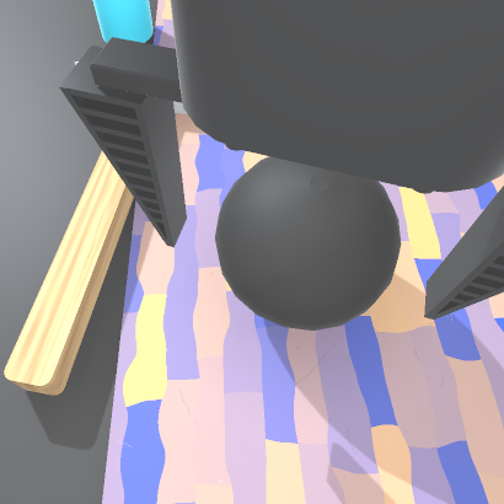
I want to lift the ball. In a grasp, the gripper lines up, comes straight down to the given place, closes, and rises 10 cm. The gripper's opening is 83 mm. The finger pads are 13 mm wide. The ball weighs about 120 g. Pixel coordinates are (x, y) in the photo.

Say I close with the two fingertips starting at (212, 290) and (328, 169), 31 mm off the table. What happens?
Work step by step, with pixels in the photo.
Way in: clear.
The fingers overlap it by 42 mm from their tips.
Width at the pads: 71 mm
Once gripped, the pads press on it about 20° from head-on.
Weight: about 120 g
Center of mass: (304, 238), 15 mm horizontally from the middle of where it's gripped
The pads can hold that.
Answer: It's held firmly, and lifts cleanly.
